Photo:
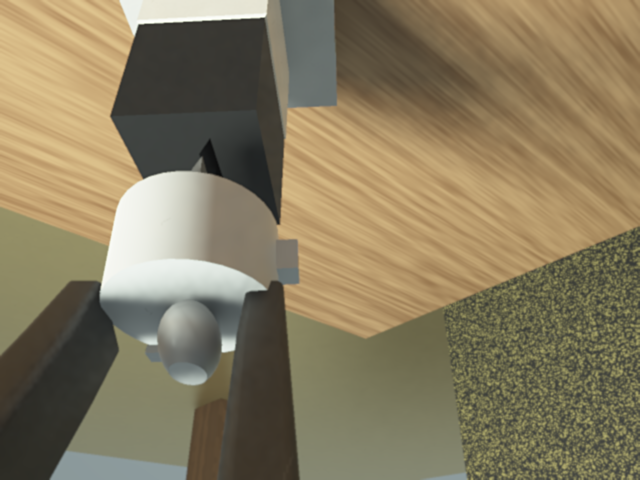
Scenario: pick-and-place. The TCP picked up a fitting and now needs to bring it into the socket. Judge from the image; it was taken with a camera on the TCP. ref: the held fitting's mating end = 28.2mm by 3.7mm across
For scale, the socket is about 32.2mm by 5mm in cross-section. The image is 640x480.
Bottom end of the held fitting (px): (204, 187)
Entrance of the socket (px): (214, 173)
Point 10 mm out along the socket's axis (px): (210, 198)
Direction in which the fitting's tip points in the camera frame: [-0.05, -0.83, 0.55]
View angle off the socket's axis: 51 deg
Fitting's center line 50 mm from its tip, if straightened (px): (180, 349)
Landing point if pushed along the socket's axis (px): (209, 158)

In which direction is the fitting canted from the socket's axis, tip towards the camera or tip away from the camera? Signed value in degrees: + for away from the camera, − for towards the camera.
1

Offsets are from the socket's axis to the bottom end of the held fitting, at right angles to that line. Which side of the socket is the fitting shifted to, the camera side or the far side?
The camera side, 7 mm.

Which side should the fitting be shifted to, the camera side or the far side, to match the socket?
The far side, 7 mm.

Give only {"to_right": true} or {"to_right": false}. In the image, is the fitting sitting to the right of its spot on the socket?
{"to_right": false}

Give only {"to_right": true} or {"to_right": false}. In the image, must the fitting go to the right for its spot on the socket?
{"to_right": true}

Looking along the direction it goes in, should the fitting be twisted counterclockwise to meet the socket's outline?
Yes.

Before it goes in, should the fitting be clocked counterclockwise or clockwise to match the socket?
counterclockwise
